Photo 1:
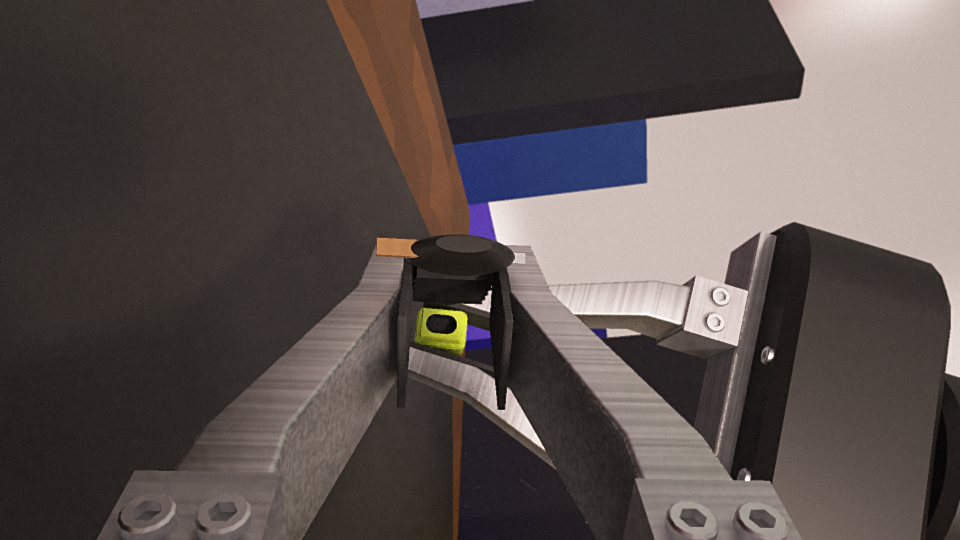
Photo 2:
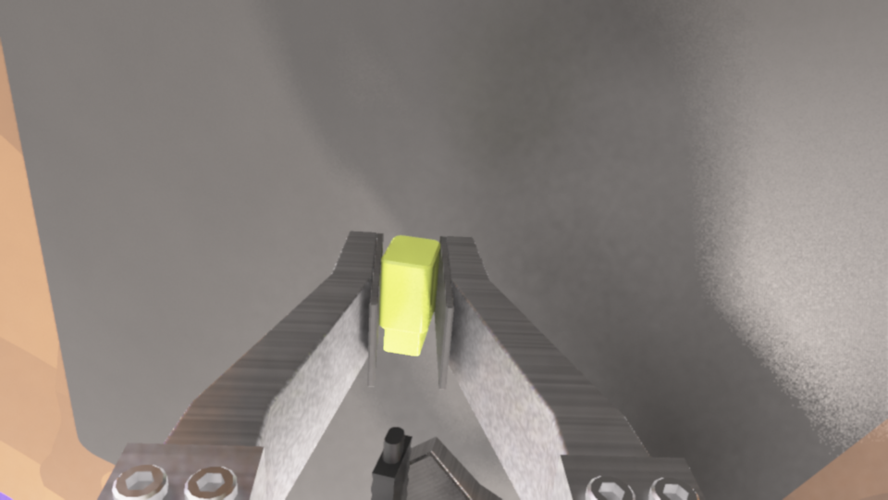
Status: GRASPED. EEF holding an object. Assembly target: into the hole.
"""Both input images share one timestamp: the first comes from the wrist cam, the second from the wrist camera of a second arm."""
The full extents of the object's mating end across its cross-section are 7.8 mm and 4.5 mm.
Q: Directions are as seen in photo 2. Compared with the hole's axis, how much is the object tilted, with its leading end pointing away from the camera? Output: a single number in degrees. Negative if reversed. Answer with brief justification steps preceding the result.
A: Leading end at (394, 435)
20 mm back along its center line: (389, 496)
If it were straight, that would be at (391, 493)
The difference has a component of 3.5 px towards the camera
At about 2.84 px/mm, that's 3.5 / 2.84 = 1.2 mm
Its tail end leans asin(1.2 / 20) = 3° that way, so its leading end points away from the camera
So: 3
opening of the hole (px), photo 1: (441, 324)
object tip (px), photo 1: (444, 296)
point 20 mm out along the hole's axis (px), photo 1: (442, 309)
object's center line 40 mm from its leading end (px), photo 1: (461, 250)
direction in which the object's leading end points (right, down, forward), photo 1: [-0.13, 0.25, 0.96]
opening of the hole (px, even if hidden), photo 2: (406, 340)
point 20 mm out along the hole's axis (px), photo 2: (402, 407)
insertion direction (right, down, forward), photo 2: [0.08, -0.90, -0.43]
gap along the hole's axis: 29.2 mm
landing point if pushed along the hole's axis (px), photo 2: (400, 339)
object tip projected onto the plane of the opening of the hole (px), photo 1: (442, 318)
